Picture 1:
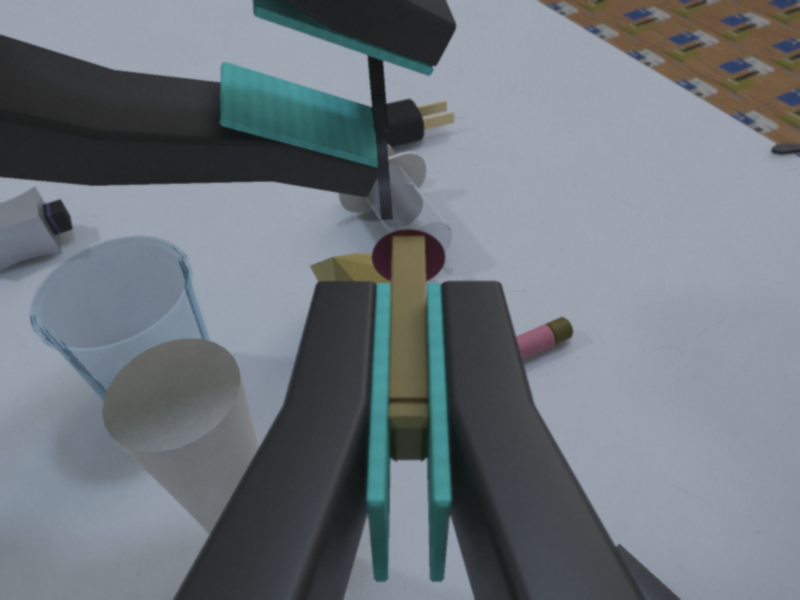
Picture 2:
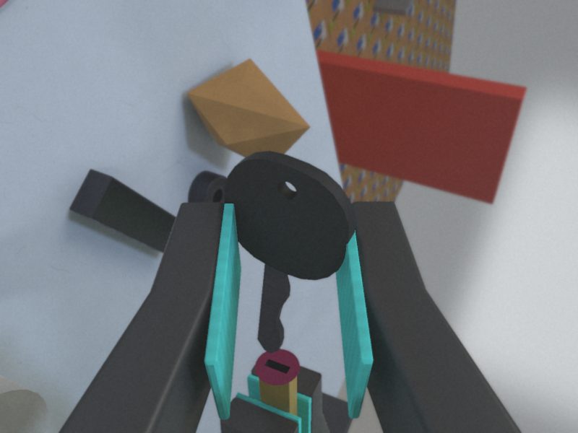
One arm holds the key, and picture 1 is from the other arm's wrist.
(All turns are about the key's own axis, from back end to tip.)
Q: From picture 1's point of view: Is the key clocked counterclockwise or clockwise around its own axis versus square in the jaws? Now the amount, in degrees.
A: 28.1 degrees counterclockwise
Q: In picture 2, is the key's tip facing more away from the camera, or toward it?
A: Away
